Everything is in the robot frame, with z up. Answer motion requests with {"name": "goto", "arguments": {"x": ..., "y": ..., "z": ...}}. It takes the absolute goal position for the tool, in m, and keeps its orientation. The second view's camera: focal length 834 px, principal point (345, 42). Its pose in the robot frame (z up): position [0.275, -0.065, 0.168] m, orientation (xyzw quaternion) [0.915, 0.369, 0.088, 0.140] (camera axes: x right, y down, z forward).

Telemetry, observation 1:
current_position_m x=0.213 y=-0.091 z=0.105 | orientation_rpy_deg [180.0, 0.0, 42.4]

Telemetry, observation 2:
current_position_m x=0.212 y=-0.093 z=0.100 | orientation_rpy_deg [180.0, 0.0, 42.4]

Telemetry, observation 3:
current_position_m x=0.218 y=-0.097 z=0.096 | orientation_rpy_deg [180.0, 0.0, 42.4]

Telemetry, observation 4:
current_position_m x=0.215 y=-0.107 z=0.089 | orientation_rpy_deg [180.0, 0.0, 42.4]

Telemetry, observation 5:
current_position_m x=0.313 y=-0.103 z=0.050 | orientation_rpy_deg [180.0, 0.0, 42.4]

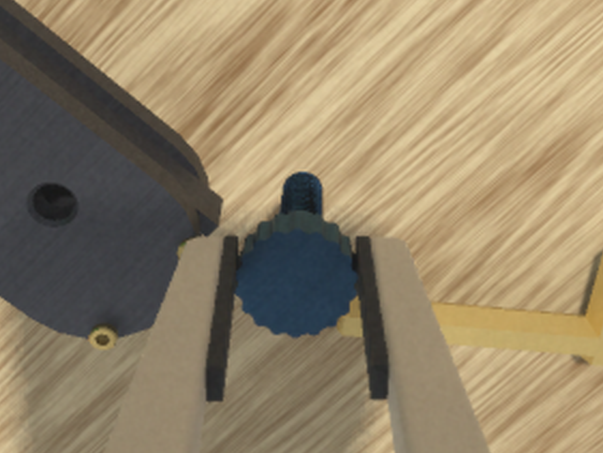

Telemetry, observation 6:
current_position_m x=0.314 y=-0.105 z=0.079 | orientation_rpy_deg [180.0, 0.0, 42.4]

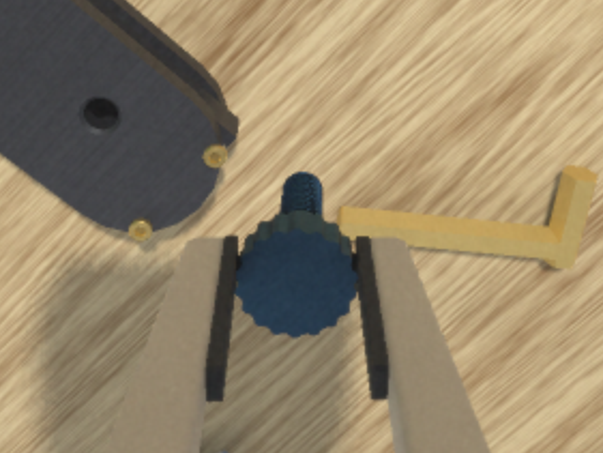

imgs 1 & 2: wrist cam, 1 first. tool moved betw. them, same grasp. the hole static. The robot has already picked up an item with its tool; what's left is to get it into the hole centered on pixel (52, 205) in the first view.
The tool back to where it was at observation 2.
{"name": "goto", "arguments": {"x": 0.212, "y": -0.093, "z": 0.100}}
